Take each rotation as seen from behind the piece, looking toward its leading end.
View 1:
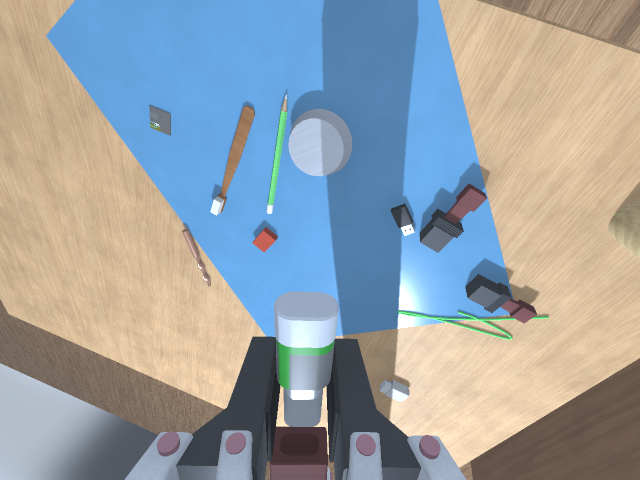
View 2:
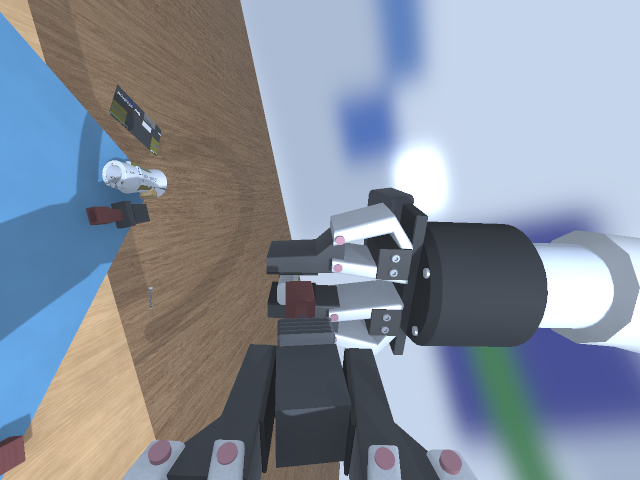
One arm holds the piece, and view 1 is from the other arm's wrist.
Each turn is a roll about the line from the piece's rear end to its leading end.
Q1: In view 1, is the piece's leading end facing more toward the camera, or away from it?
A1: Toward
